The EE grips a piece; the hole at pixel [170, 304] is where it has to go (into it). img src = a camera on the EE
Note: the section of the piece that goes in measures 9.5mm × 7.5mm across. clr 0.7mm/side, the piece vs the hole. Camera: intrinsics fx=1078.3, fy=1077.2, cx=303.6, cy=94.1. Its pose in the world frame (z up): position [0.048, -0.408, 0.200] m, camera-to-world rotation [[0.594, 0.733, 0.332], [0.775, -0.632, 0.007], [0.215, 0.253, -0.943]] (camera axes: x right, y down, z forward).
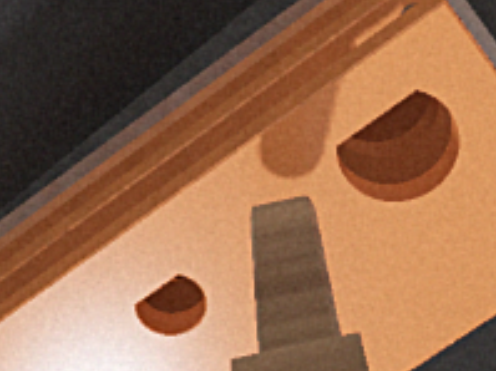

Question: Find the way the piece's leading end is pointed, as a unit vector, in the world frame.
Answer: [0.05, 0.14, -0.99]
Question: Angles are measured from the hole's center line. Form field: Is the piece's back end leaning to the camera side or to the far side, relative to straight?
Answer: The back end leans 3° to the camera side.
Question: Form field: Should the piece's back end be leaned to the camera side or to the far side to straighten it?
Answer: The back end should be leaned 3° to the far side.
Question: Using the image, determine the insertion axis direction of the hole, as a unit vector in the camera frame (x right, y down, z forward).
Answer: [-0.07, -0.36, 0.93]
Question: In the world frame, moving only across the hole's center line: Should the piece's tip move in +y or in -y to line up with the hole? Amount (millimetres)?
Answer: -y, 24.3 mm
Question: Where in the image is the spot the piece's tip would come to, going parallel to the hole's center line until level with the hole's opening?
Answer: [280, 193]
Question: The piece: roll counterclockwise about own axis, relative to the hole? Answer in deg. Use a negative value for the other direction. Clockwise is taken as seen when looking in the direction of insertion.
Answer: -26
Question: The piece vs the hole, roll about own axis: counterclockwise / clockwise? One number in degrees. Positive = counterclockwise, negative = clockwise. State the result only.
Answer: -26
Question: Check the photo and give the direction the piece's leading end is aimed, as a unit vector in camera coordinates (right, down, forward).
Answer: [-0.07, -0.31, 0.95]
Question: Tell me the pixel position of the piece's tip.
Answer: [283, 215]
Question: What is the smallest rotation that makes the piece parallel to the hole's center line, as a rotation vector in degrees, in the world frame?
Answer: [2, 3, 0]
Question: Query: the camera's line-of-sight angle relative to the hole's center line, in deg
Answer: 32°
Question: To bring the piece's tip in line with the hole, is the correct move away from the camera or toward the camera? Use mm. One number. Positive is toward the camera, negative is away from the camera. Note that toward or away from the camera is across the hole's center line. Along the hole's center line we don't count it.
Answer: -18.8
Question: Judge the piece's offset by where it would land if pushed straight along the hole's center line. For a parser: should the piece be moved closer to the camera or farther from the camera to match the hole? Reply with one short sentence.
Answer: It should be moved farther from the camera.
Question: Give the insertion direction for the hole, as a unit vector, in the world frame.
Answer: [0.00, 0.18, -0.98]
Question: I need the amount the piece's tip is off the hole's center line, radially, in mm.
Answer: 25.1 mm
